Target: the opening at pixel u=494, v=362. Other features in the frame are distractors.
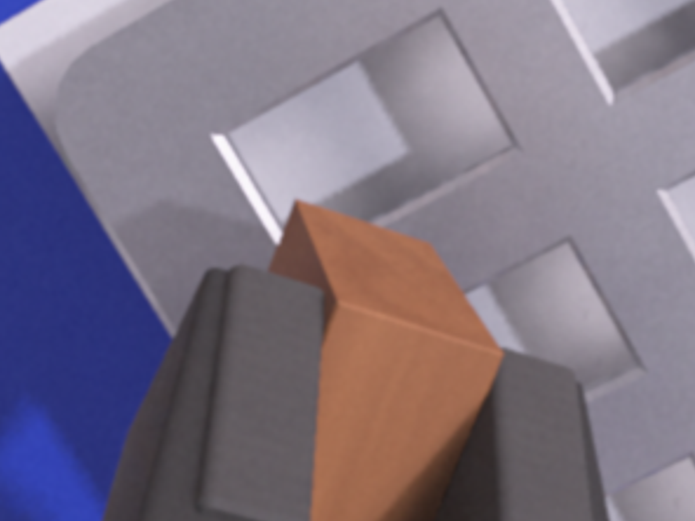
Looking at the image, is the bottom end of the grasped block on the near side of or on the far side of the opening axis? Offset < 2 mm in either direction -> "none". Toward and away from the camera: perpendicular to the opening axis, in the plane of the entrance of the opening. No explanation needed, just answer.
near side
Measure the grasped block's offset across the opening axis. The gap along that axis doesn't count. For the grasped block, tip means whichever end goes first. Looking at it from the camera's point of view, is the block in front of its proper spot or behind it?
front
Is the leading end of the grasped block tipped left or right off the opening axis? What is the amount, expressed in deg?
15 deg left
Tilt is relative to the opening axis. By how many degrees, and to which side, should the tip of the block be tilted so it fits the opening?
15° to the right
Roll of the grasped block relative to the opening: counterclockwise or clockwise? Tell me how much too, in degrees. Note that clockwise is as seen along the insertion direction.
39 deg counterclockwise
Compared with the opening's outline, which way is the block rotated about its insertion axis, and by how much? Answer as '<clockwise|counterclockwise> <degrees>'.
counterclockwise 39
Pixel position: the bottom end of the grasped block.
(317, 338)
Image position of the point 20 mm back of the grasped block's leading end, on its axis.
(345, 420)
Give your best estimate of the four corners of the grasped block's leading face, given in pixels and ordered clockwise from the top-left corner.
(294, 197), (429, 242), (338, 471), (204, 433)
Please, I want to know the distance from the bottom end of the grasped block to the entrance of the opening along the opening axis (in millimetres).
21.8
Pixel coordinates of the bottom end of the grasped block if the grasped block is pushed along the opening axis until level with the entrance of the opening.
(346, 270)
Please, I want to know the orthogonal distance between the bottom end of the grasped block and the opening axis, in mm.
19.0
